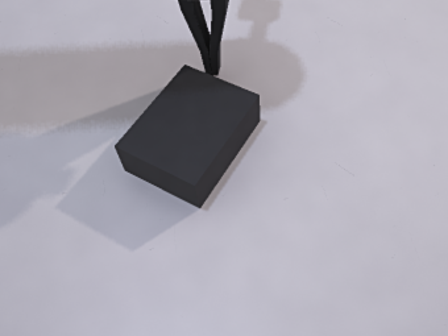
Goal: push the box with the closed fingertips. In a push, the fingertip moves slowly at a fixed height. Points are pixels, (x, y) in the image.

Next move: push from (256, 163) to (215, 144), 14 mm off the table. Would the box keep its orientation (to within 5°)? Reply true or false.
true
